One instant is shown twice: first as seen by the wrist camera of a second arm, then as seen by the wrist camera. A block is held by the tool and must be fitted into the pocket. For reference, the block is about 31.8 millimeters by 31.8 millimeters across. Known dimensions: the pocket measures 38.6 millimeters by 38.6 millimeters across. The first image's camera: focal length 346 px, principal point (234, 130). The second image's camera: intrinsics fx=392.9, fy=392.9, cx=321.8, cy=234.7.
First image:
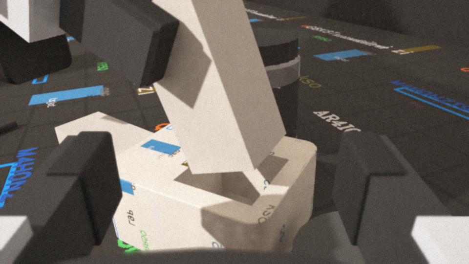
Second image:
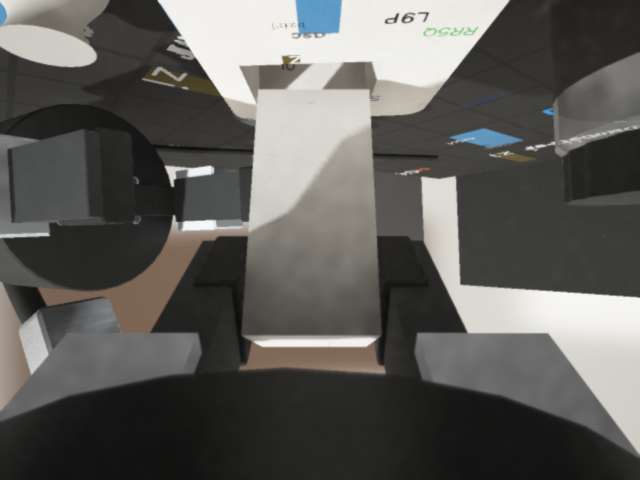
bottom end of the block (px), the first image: (240, 153)
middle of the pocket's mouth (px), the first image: (233, 169)
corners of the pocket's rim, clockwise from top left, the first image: (172, 180), (219, 142), (289, 159), (251, 206)
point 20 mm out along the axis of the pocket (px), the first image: (231, 129)
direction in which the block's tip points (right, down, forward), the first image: [0.34, 0.89, 0.29]
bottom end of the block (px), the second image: (314, 123)
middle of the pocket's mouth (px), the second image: (312, 90)
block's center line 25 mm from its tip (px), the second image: (314, 192)
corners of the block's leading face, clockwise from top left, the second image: (258, 89), (369, 89), (359, 149), (271, 149)
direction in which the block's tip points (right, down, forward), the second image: [0.00, -0.94, 0.34]
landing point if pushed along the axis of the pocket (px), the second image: (313, 95)
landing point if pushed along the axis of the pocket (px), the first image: (240, 171)
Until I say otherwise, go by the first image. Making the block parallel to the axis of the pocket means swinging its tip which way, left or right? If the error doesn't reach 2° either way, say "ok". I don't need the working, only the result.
left
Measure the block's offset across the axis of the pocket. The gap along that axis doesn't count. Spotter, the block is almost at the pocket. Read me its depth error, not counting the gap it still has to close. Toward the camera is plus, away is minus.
+1.7 mm
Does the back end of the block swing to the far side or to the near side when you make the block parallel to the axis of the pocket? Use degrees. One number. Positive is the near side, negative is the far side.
8
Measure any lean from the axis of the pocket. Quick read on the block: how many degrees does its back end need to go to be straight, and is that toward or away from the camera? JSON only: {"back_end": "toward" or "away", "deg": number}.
{"back_end": "toward", "deg": 8}
